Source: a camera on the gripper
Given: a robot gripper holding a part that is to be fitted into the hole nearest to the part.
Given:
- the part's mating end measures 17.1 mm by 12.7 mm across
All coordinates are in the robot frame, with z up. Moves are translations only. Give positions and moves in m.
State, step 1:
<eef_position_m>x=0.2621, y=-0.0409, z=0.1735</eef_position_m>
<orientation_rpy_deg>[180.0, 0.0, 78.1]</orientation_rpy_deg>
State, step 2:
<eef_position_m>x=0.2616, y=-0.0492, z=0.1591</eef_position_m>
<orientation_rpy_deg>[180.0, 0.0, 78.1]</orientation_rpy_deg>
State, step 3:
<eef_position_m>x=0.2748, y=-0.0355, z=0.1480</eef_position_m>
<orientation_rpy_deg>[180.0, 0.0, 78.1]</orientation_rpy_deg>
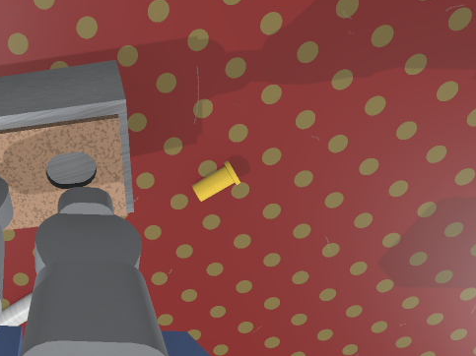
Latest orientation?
[180.0, 0.0, 78.1]

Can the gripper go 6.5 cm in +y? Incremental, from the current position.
x=0.0000, y=0.0650, z=0.0000
